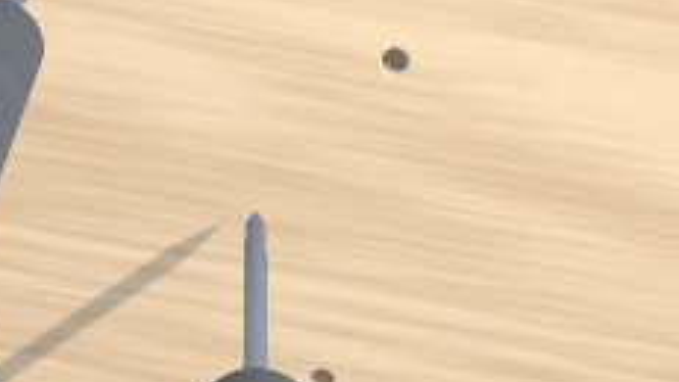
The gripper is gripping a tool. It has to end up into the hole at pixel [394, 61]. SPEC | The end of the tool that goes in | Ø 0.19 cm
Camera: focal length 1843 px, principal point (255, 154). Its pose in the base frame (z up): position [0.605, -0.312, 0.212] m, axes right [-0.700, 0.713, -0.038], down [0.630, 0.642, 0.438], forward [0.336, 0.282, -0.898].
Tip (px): (255, 212)
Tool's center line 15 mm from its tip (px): (255, 296)
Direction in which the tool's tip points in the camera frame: [0.00, -0.42, 0.91]
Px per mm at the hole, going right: 11.7
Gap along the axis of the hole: 2.4 mm
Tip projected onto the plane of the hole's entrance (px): (256, 200)
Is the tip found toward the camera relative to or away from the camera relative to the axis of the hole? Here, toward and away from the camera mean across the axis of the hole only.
Away
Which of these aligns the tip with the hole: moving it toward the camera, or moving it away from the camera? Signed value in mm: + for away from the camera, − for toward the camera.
-13.5
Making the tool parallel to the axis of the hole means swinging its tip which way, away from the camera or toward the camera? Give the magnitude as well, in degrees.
1° toward
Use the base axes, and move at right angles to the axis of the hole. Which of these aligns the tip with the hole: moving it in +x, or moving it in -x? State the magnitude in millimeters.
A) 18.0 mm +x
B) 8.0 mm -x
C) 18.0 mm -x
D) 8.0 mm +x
C
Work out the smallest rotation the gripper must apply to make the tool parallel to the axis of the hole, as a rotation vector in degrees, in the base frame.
[1, 2, 0]
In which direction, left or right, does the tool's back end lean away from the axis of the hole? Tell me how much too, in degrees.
2° right
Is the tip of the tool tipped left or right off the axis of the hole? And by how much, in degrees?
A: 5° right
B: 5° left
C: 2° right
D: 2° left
D
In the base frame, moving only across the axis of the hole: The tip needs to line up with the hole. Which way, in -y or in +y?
-y
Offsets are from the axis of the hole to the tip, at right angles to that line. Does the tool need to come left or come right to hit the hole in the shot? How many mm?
Right, 11.9 mm
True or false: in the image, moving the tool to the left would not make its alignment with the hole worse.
False
